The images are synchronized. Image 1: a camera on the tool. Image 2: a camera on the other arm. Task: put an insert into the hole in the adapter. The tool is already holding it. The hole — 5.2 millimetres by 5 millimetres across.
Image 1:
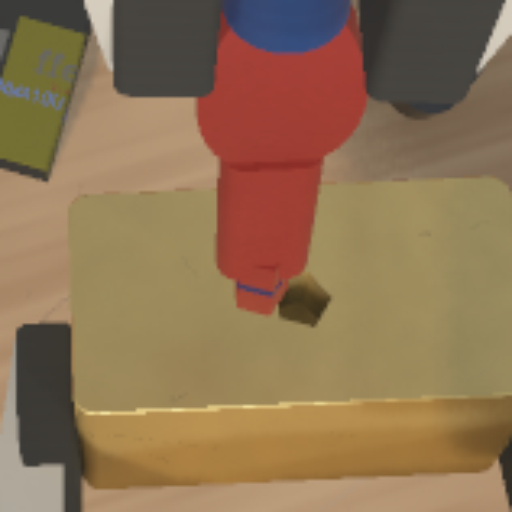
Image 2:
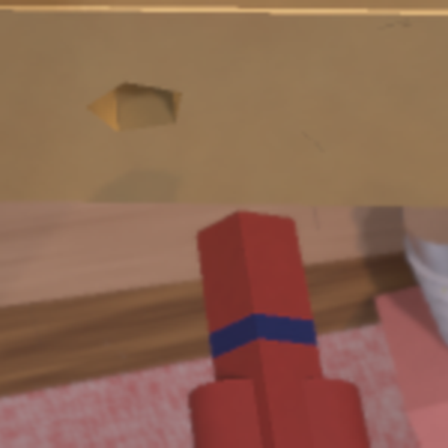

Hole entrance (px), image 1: (302, 299)
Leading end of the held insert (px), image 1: (258, 291)
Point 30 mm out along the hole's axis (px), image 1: (337, 153)
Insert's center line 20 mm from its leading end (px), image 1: (267, 193)
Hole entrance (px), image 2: (137, 107)
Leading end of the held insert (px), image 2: (247, 230)
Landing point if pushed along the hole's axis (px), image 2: (229, 91)
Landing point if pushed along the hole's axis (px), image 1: (253, 321)
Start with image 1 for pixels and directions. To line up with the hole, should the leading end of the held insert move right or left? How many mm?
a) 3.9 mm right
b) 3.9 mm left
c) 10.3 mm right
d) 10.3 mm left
a
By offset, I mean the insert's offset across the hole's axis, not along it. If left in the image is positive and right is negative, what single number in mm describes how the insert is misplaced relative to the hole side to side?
+3.9 mm
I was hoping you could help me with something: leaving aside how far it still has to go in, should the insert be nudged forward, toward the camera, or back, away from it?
back
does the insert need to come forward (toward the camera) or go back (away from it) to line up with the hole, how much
back, 3.1 mm
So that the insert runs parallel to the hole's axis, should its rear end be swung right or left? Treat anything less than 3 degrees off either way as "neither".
neither
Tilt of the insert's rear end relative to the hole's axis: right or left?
Left
